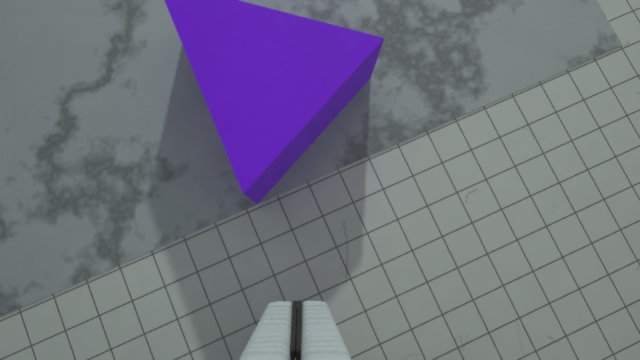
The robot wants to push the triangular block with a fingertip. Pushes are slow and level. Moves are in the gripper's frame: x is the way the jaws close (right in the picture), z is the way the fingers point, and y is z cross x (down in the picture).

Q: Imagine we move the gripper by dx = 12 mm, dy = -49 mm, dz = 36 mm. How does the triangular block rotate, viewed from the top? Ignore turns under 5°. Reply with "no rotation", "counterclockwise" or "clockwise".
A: counterclockwise

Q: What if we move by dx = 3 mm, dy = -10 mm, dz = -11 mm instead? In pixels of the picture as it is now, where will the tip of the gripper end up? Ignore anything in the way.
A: (308, 310)

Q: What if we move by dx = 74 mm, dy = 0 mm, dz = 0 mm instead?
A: (564, 302)
